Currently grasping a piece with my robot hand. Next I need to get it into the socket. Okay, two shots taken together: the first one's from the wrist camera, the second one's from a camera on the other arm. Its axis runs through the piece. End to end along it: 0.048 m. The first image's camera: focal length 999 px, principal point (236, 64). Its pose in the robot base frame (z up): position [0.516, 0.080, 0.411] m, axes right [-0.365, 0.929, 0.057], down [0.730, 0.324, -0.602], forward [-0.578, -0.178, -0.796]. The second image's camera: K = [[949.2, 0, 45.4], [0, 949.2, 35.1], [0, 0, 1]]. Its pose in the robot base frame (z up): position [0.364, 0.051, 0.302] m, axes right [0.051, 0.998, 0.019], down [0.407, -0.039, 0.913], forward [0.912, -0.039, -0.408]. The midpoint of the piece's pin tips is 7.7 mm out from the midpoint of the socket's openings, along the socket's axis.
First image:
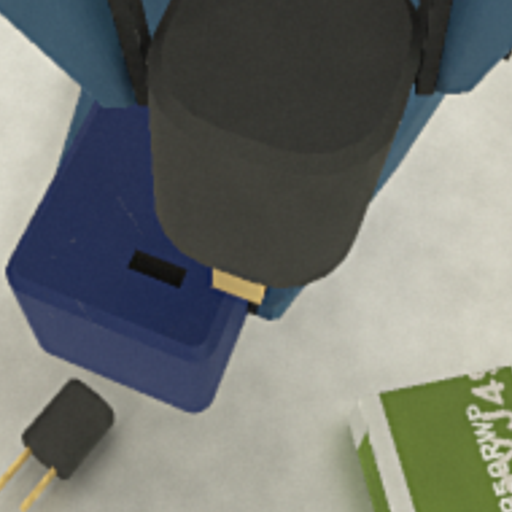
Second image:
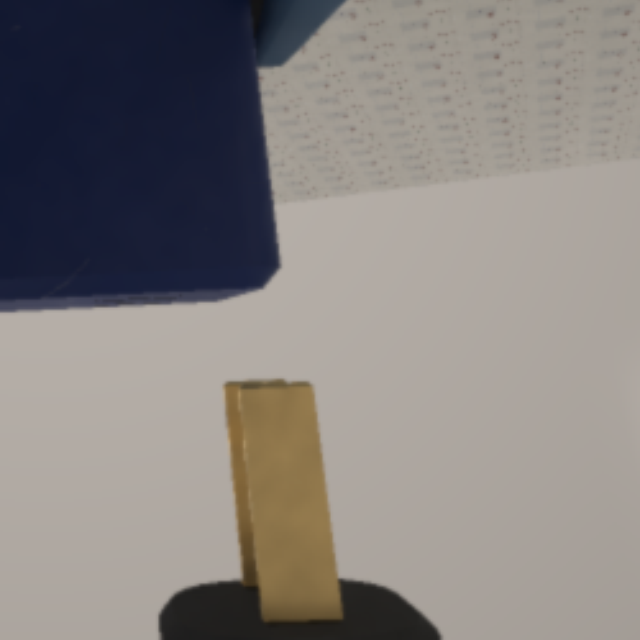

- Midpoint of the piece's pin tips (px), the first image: (255, 245)
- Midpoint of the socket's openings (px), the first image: (176, 227)
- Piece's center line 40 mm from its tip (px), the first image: (281, 84)
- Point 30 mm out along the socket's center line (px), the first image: (172, 126)
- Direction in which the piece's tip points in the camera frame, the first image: [-0.04, 0.53, 0.85]
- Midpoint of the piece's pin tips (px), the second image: (264, 381)
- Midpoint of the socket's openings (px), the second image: (134, 301)
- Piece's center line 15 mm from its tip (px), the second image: (284, 562)
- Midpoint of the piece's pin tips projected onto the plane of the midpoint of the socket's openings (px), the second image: (254, 295)
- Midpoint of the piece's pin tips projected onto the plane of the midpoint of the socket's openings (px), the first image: (252, 266)
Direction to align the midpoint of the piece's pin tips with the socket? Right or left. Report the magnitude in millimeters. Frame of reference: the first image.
Left, 10 mm
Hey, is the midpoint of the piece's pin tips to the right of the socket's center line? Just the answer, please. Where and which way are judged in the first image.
Yes
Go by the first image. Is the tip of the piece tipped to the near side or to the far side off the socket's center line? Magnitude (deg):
Near side, 1 degree
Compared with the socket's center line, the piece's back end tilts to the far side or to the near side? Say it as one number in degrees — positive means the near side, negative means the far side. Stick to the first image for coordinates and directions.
-1
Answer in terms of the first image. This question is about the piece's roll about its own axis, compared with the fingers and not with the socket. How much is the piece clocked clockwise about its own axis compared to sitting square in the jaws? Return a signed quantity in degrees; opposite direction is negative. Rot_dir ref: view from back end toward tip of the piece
+21
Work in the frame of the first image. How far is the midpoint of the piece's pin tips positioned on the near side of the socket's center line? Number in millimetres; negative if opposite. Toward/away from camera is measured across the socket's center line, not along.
+5
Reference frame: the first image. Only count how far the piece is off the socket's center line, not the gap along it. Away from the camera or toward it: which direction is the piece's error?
Toward the camera.
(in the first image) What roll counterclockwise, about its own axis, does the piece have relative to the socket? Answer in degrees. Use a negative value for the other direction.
+1
